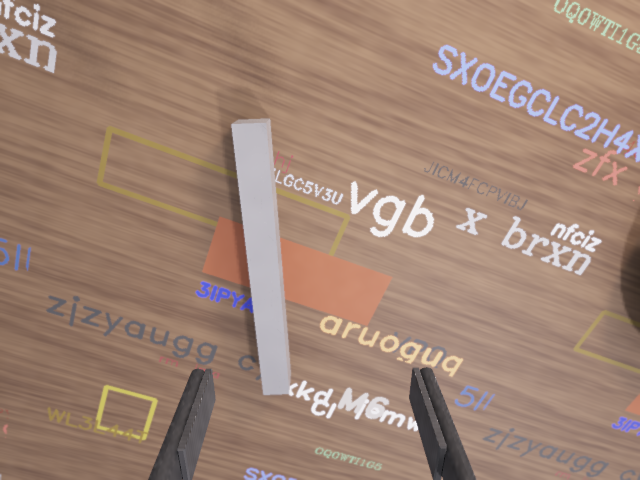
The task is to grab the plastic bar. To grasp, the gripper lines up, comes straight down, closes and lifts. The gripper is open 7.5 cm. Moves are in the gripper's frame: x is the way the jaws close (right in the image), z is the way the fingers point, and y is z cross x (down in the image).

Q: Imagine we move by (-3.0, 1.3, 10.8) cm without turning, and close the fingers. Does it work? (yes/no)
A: no
